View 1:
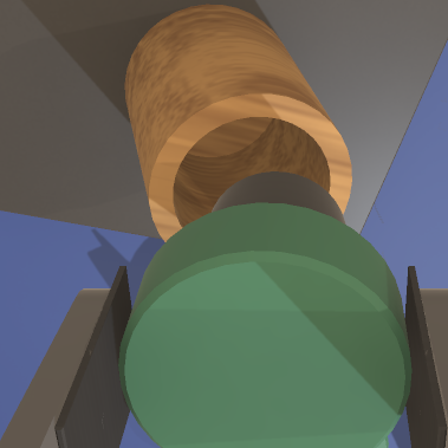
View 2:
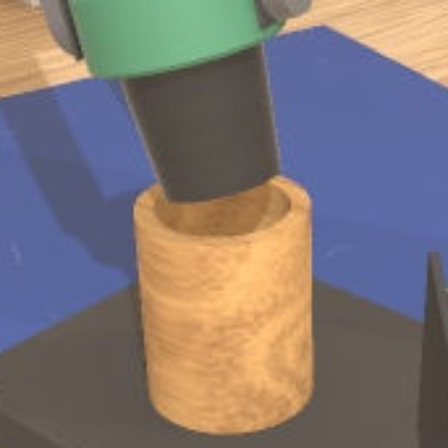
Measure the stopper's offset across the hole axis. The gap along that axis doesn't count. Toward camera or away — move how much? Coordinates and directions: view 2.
5.5 mm away from the camera.

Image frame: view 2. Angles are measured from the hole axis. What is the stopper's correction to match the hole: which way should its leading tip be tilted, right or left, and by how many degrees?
Left, 11 degrees

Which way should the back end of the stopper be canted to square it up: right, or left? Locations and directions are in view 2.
It should be canted right.

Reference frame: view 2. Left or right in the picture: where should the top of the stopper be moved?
Right

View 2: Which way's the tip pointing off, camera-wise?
Toward the camera.

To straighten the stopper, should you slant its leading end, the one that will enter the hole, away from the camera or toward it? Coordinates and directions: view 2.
away

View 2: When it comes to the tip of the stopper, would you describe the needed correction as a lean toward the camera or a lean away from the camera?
Away
